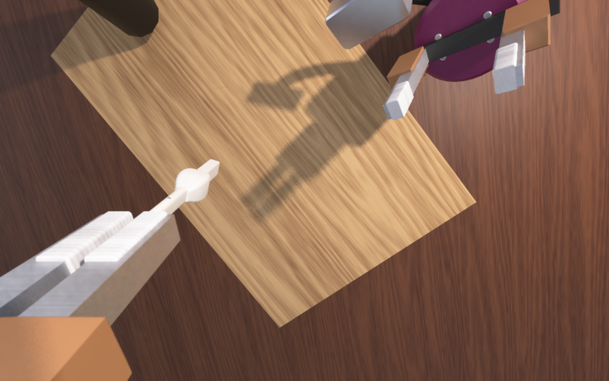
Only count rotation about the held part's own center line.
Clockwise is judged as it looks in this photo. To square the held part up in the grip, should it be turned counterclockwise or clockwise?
Counterclockwise
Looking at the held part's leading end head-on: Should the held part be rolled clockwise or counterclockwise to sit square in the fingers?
Clockwise
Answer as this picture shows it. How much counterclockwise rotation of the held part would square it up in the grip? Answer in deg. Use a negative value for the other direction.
18.7
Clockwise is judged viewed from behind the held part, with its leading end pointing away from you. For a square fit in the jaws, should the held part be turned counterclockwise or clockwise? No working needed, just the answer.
Counterclockwise
